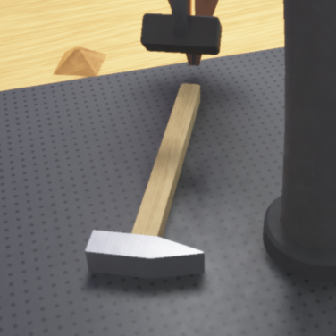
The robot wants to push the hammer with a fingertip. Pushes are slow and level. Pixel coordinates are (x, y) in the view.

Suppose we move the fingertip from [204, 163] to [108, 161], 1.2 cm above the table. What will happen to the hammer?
It slides, and turns counterclockwise by about 35° (seen from above).

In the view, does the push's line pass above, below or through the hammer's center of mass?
Above it

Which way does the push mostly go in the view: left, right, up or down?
left
